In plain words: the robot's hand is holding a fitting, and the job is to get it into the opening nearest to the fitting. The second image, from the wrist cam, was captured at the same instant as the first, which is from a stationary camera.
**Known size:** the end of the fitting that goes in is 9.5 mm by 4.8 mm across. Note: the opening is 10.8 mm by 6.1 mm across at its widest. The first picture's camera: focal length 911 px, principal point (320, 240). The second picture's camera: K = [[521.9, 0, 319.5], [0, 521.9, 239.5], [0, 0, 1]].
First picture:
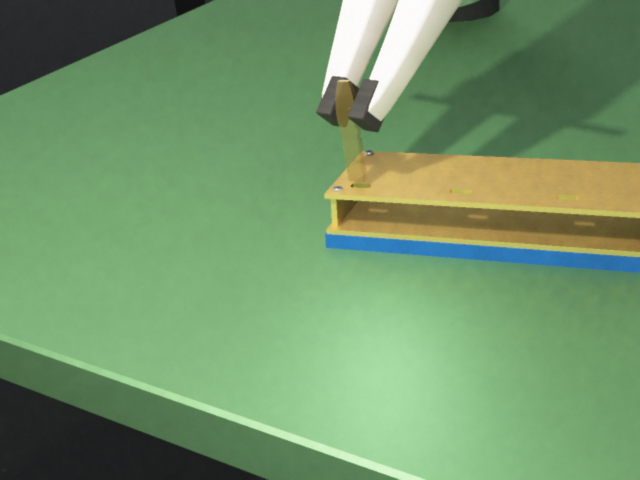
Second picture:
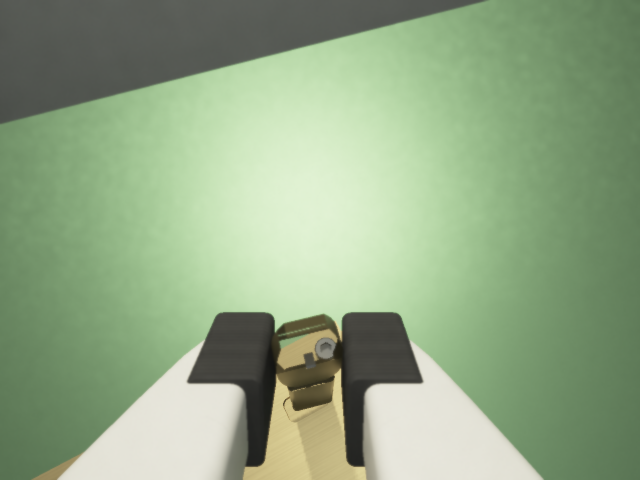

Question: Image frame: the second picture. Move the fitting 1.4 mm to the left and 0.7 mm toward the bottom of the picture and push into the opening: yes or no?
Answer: No. Tilt the fitting's rear end 3.2° to the left and 4.1° toward the bottom of the picture, pivoting on its tip. Turn it 13.1° anticlockwise, as seen from its rear end. Then make that move, and guide it straight in.

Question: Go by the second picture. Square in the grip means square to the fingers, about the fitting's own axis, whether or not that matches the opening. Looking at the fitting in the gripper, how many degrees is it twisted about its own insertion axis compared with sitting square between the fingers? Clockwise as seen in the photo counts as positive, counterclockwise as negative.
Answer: -14.1°

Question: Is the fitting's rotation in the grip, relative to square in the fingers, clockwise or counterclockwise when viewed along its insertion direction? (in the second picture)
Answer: Counterclockwise
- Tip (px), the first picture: (357, 180)
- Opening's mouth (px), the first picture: (361, 185)
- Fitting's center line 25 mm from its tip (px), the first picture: (351, 134)
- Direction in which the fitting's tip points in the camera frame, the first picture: [0.15, 0.90, 0.40]
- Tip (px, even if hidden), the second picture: (311, 397)
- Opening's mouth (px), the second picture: (306, 402)
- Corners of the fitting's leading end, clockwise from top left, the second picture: (290, 392), (327, 382), (332, 402), (294, 411)
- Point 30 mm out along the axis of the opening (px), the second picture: (293, 384)
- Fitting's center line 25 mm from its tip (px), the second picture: (309, 371)
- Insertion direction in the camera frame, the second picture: [0.06, 0.40, 0.92]
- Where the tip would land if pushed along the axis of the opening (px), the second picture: (312, 398)
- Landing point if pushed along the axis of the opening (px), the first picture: (358, 185)
